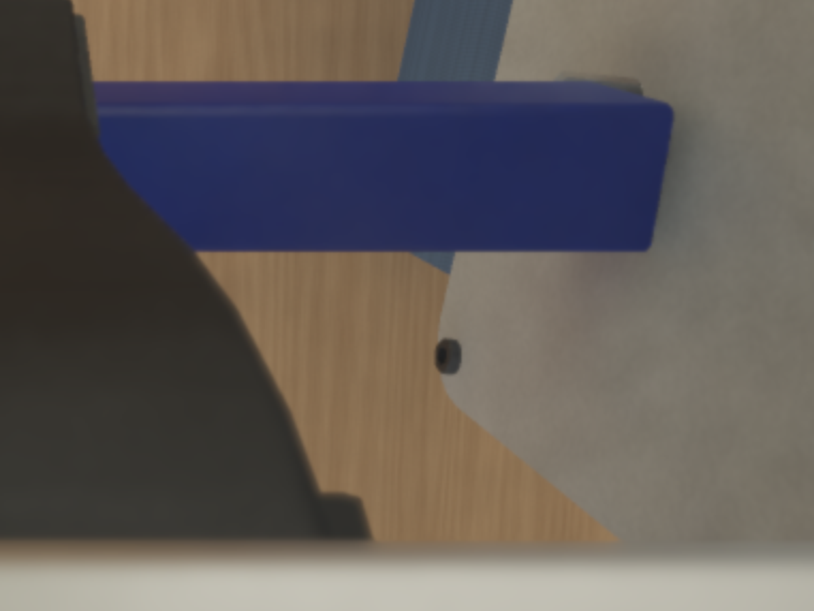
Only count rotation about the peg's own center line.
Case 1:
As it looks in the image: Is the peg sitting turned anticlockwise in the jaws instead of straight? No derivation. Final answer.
Yes
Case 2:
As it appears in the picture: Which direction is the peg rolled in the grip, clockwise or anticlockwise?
Anticlockwise
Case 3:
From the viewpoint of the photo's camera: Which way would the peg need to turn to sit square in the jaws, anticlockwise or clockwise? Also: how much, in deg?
Clockwise, 31°
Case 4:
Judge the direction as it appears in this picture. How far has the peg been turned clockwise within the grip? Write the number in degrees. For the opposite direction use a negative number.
-31
